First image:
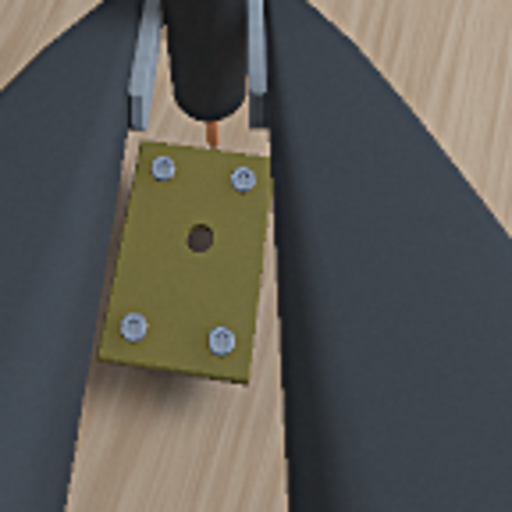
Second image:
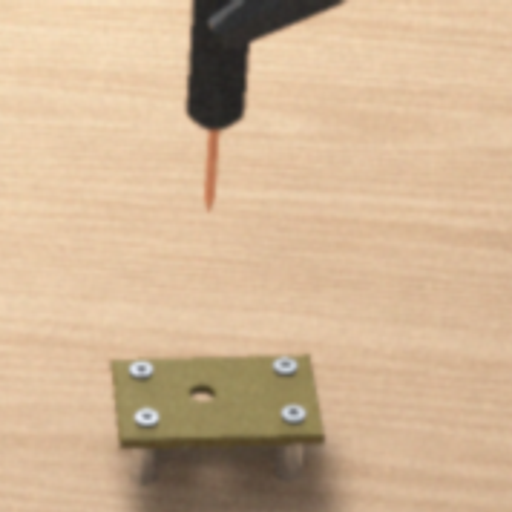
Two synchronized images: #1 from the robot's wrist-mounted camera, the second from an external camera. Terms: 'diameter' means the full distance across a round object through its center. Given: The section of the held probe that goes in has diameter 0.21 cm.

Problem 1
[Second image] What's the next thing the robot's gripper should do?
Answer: Shift the held probe 1.1 mm right and 3.5 mm toward the camera. Then guide it straight in.
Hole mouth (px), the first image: [199, 238]
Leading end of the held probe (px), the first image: [214, 148]
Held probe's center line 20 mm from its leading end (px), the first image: [210, 90]
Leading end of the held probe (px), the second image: [208, 212]
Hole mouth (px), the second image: [202, 392]
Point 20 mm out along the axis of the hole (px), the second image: [208, 307]
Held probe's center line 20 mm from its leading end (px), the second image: [214, 117]
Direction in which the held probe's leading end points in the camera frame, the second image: [0.03, 0.69, 0.72]
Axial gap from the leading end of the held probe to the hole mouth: 38.8 mm
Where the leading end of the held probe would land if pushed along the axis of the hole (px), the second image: [197, 381]
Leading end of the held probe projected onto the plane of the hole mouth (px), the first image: [219, 237]
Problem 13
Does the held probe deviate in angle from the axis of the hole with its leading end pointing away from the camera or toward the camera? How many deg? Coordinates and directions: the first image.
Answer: 0 deg
